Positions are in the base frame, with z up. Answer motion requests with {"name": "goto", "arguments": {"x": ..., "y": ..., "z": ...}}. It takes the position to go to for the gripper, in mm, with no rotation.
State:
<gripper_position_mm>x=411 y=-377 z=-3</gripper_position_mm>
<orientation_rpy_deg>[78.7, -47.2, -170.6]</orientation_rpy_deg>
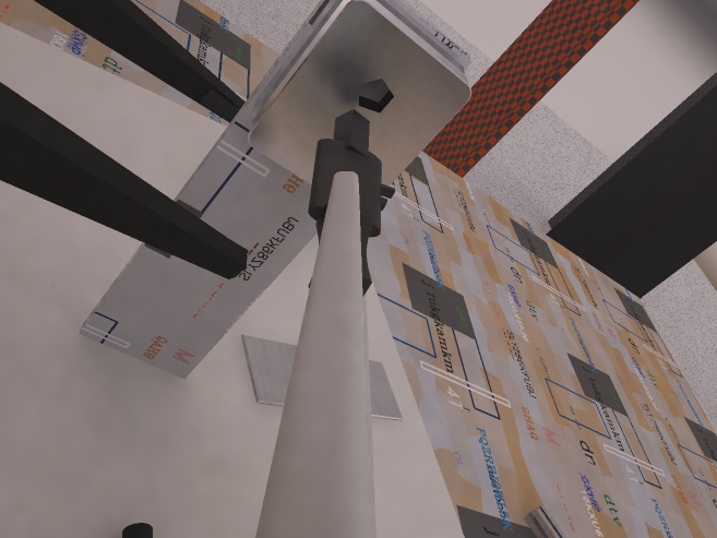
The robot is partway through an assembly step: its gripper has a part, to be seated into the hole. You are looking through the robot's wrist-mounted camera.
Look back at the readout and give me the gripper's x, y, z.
x=411 y=-377 z=-3
